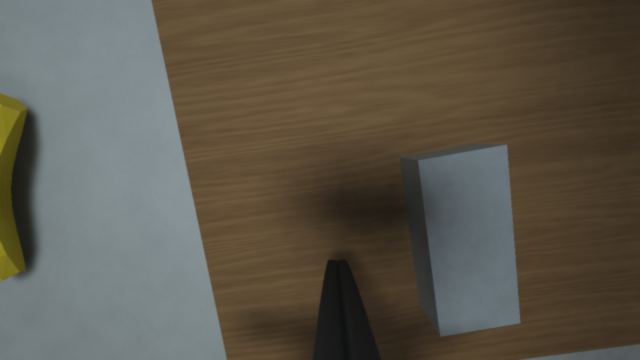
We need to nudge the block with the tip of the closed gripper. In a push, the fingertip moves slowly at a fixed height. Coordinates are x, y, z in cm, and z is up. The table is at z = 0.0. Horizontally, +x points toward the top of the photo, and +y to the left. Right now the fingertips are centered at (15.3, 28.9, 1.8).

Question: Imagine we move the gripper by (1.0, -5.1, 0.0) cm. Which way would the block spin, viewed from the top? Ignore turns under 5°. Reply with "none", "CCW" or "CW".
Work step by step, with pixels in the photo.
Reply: The push goes from (336, 264) to (449, 243).
In the photo, it goes mostly right.
The center of mass is at (456, 235). Projected to the push's height, it's at (464, 240).
The push's line passes through the center of mass.
Pushing right, through the center of mass, slides it with almost no turn.
Answer: none
